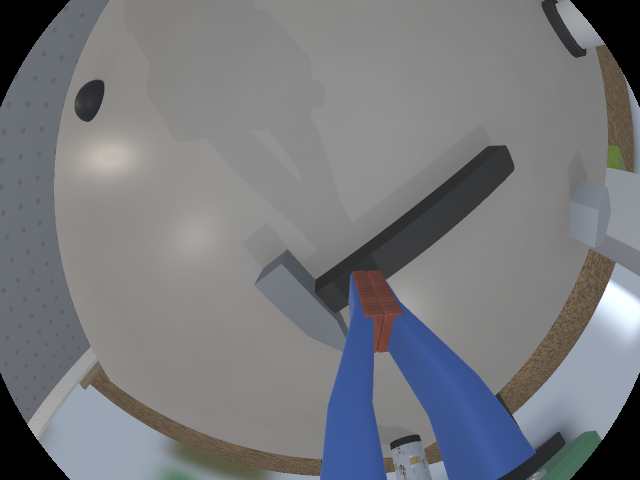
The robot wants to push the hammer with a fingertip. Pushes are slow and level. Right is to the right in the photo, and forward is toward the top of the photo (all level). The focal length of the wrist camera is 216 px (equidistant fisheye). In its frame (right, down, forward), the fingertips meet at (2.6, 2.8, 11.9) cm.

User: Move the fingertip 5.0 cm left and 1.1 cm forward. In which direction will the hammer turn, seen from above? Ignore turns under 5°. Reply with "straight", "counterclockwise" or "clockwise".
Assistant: counterclockwise

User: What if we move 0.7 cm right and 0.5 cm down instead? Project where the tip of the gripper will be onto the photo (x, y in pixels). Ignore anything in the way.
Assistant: (374, 283)

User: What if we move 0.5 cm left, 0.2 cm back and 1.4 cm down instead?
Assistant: (352, 280)
